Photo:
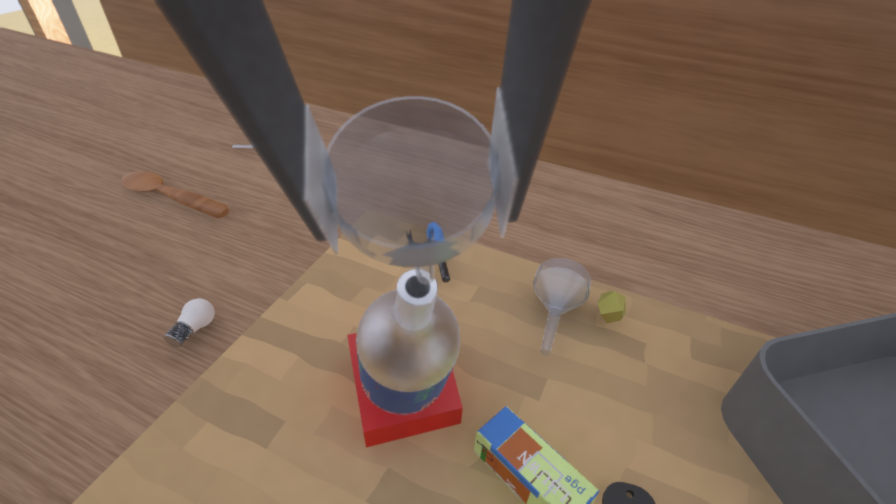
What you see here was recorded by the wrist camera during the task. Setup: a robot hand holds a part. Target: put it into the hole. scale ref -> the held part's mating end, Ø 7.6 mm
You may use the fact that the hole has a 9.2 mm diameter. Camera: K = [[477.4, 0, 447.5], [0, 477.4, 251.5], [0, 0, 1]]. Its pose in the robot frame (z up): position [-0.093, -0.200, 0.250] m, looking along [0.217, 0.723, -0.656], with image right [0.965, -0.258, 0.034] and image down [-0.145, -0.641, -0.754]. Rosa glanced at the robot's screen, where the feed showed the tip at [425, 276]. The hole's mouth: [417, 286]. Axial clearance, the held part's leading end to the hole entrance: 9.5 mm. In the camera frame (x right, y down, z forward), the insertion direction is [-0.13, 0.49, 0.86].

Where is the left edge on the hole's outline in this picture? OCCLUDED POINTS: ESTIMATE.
[405, 284]
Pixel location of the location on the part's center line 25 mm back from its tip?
[421, 246]
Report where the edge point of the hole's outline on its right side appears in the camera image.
[430, 288]
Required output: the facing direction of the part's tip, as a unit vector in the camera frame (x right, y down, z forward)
[0.00, 0.39, 0.92]
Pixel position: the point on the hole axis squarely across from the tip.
[419, 274]
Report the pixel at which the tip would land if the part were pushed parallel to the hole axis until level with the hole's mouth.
[423, 287]
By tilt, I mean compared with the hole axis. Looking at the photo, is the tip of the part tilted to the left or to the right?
To the right.
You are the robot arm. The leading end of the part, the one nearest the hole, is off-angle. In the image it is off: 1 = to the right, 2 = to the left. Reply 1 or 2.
1
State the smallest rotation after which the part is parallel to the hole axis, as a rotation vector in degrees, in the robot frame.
[-5, 8, 3]
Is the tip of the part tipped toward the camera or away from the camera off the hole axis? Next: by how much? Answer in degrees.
away, 7.7°
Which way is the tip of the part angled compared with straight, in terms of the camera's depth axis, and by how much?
Away from the camera, 7.7°
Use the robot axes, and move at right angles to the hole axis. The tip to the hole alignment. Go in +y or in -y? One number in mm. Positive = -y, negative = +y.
-0.8
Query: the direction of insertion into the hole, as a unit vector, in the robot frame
[-0.01, 0.34, -0.94]
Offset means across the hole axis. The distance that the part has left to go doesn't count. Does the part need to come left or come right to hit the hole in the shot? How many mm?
Left, 2.1 mm
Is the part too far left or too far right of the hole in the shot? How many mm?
Right, 2.1 mm
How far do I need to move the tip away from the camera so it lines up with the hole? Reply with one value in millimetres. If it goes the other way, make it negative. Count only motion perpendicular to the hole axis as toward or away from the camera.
0.1
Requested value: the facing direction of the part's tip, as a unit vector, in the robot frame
[0.15, 0.41, -0.90]
